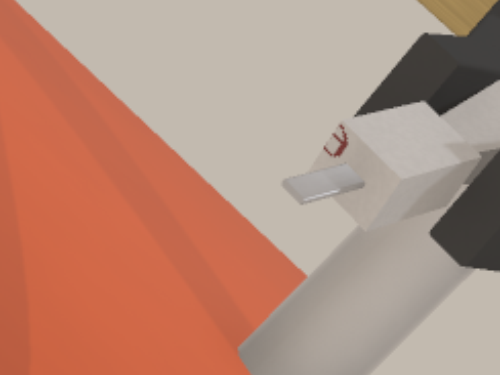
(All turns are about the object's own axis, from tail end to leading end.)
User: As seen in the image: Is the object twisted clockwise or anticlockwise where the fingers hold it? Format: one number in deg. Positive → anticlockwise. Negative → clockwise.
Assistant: 0
